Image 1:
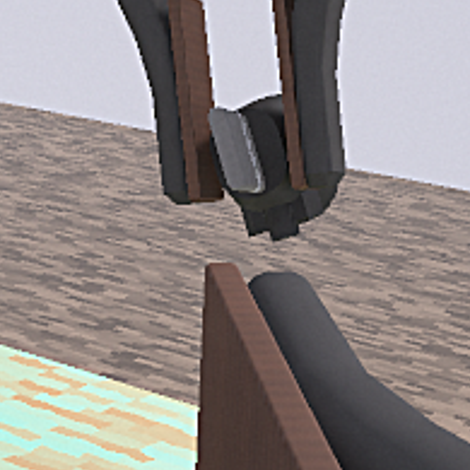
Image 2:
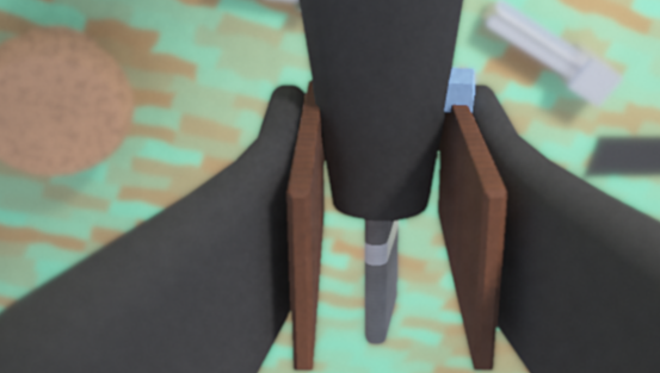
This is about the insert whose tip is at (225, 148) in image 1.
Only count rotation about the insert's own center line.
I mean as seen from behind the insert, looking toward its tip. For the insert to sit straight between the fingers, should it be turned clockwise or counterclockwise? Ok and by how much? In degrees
Counterclockwise, 11°
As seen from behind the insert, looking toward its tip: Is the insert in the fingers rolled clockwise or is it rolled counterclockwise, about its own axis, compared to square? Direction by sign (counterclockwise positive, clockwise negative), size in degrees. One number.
-11
